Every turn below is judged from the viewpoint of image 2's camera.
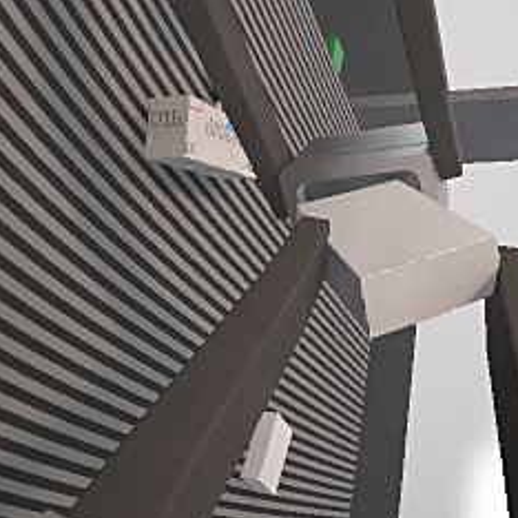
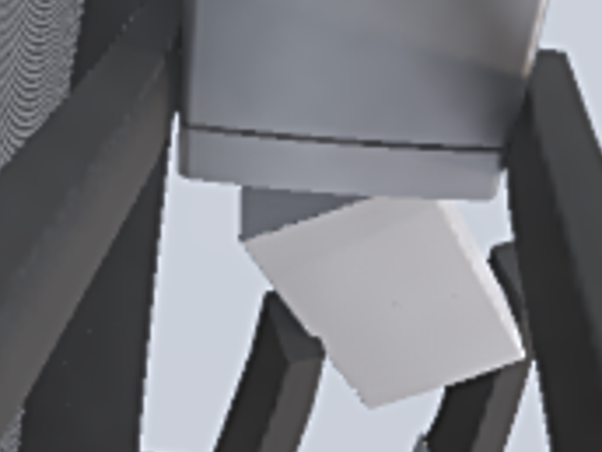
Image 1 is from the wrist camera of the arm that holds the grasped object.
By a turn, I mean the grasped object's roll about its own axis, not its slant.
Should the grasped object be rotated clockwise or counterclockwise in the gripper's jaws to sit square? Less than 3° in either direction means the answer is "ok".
counterclockwise
